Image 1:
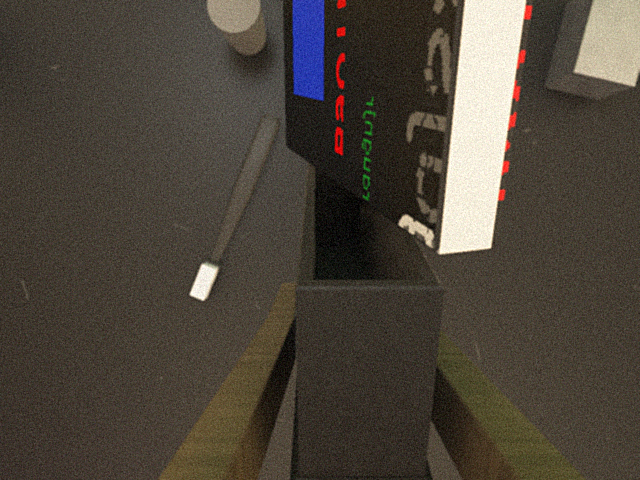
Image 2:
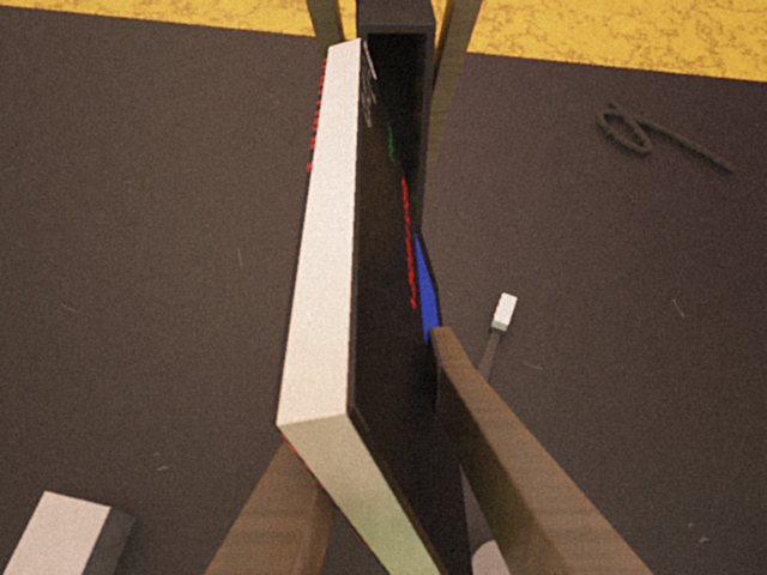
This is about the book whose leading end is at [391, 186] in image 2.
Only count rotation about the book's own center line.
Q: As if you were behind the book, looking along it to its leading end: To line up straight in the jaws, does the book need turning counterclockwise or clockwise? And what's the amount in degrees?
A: 17° clockwise
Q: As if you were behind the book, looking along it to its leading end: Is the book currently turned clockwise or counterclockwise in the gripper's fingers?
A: Counterclockwise
